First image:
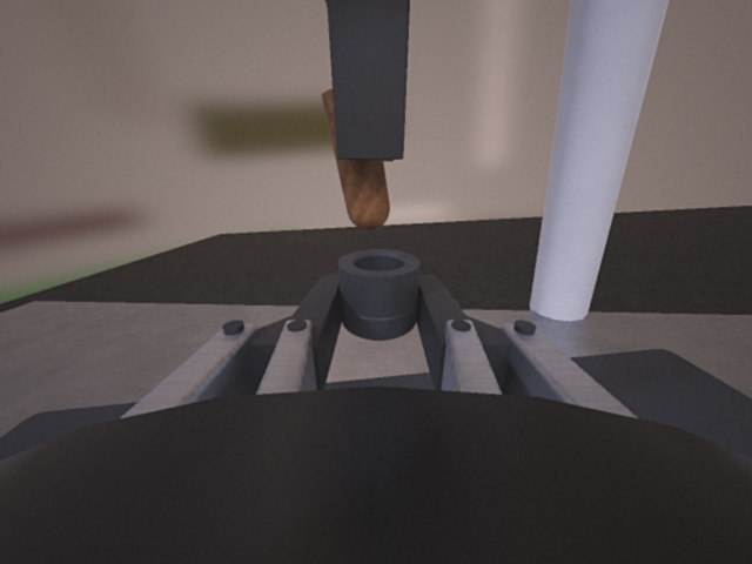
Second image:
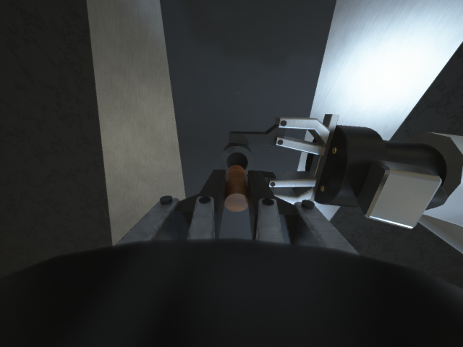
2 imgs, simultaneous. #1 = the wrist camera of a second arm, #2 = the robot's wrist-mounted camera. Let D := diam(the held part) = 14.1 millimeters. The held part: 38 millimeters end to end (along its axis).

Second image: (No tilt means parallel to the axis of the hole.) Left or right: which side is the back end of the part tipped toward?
Right
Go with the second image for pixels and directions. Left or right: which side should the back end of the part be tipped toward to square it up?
Left
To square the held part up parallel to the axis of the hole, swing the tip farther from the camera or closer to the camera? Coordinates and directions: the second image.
Farther
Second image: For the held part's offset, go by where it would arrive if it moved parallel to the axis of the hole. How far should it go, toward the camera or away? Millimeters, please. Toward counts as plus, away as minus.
+2.3 mm
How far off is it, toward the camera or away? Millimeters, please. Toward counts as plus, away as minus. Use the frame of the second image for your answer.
-2.3 mm
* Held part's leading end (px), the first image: (372, 229)
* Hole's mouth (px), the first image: (379, 261)
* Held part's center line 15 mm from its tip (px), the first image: (363, 182)
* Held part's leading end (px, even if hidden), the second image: (235, 169)
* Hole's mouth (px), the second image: (236, 162)
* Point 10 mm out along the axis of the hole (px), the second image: (236, 166)
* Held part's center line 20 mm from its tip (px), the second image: (236, 184)
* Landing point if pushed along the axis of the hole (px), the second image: (236, 165)
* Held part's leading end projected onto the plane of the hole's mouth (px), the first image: (372, 260)
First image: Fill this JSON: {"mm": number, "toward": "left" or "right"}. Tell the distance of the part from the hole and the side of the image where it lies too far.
{"mm": 2.3, "toward": "left"}
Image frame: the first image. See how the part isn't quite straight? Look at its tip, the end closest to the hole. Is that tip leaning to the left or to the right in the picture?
Right
